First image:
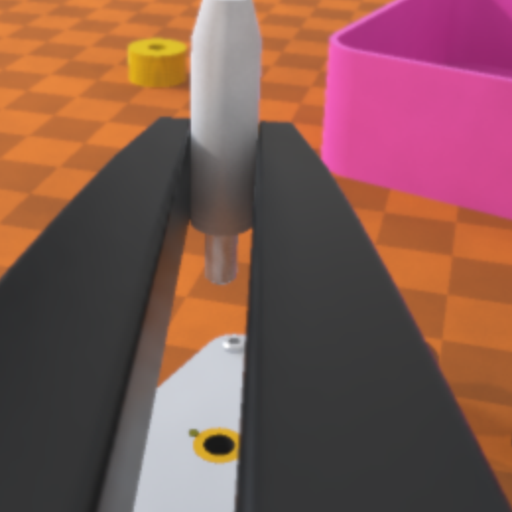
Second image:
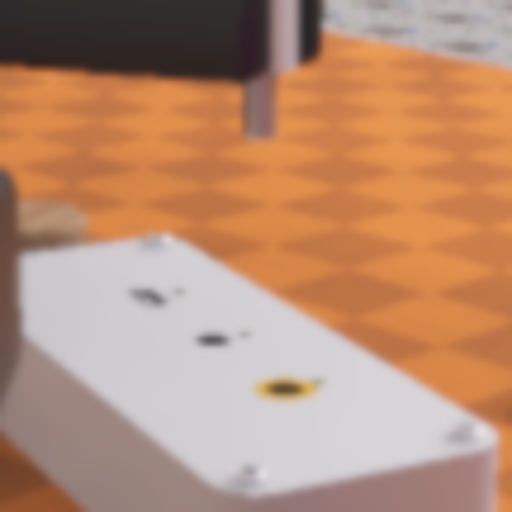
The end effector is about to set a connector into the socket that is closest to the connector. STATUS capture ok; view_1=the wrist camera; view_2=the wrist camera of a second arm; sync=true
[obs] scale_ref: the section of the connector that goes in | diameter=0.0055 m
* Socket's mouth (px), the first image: (219, 445)
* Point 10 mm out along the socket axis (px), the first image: (220, 402)
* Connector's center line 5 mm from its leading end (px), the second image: (260, 105)
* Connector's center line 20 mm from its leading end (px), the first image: (223, 171)
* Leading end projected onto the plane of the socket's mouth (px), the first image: (215, 464)
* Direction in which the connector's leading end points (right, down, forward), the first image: [-0.02, 0.91, 0.41]
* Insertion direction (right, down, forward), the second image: [-0.02, 0.95, 0.31]
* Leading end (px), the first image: (220, 278)
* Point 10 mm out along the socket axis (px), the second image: (285, 329)
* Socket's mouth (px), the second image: (285, 389)

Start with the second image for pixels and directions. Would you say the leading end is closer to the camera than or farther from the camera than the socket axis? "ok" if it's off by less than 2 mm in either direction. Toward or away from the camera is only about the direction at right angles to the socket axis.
Farther
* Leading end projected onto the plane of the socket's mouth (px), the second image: (257, 381)
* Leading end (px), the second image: (259, 137)
